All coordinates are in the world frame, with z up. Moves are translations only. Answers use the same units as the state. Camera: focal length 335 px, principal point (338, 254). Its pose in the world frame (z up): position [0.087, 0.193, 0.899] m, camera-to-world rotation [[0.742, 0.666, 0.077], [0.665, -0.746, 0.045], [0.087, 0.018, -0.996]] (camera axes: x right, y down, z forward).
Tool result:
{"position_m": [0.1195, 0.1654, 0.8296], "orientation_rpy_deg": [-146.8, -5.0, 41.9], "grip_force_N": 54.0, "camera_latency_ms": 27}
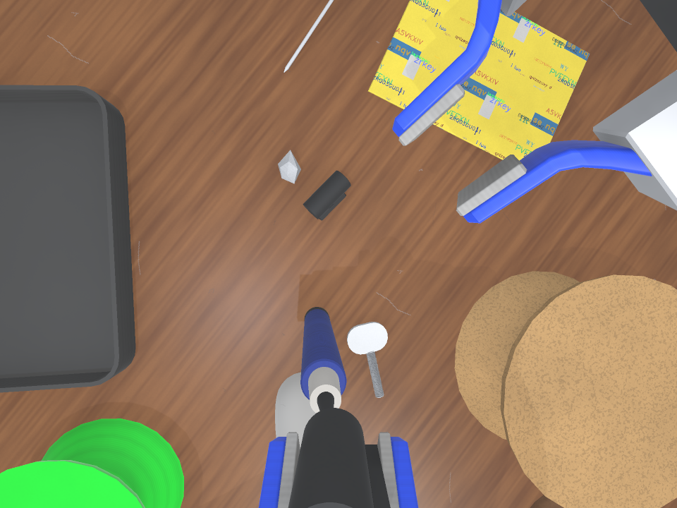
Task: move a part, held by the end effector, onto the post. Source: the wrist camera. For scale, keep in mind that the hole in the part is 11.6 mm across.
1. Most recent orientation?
[-146.8, -5.0, 41.9]
